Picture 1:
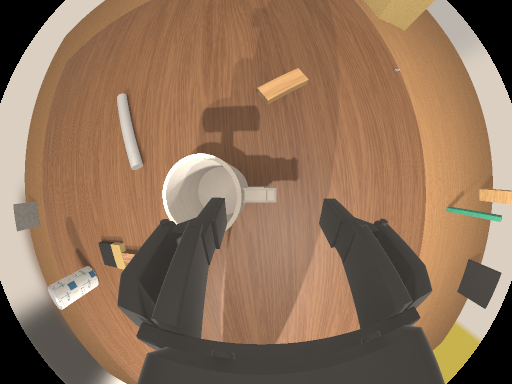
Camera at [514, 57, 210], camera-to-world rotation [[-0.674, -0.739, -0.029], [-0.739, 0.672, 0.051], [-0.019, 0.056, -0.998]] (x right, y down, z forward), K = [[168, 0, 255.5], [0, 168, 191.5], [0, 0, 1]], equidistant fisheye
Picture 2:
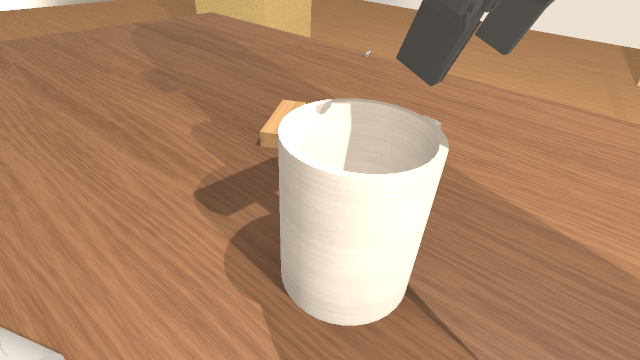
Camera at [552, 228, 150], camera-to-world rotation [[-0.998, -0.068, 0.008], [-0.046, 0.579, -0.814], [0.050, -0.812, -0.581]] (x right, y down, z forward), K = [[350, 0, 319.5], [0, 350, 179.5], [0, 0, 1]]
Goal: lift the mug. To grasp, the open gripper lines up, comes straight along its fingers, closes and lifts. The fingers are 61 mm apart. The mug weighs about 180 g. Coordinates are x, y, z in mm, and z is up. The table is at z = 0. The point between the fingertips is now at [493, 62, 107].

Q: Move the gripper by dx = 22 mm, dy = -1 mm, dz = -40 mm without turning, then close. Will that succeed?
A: Yes.

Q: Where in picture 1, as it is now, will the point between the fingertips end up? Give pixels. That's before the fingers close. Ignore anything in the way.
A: [254, 184]

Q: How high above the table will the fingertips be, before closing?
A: 67 mm

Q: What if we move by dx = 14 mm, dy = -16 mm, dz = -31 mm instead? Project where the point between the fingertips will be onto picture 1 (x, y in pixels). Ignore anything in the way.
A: [274, 178]

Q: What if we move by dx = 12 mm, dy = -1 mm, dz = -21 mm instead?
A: [263, 194]
